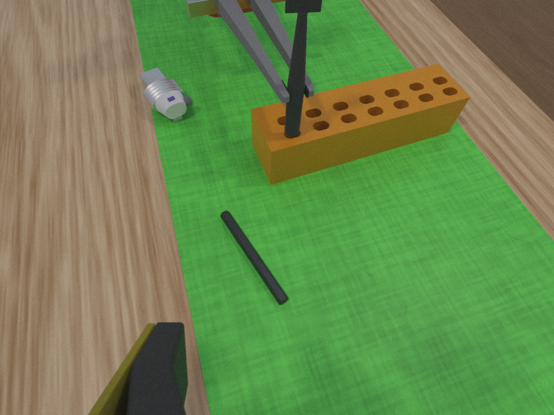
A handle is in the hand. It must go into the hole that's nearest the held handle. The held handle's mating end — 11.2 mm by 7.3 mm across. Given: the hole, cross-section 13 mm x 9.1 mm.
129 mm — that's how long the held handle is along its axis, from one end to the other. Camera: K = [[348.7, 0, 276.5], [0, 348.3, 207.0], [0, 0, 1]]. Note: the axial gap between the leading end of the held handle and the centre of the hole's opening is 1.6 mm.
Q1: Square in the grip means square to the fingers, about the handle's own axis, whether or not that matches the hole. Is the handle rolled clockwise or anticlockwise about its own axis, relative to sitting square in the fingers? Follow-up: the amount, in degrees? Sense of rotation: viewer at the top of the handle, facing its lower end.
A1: 14.3° clockwise
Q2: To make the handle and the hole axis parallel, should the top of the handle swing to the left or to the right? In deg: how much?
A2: 0.0°
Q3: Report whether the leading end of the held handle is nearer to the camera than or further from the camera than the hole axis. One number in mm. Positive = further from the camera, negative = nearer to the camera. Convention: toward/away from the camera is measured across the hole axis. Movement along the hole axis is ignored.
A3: -2.6
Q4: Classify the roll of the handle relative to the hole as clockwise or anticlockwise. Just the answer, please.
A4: clockwise
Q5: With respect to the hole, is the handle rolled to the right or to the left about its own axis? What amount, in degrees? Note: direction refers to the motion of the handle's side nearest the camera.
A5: 14.3° left
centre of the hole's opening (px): (292, 133)
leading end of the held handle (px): (291, 134)
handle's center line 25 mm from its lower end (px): (293, 108)
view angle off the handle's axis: 43.5°
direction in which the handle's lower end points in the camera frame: [-0.03, 0.52, 0.85]
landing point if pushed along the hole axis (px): (291, 135)
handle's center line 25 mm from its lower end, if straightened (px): (293, 108)
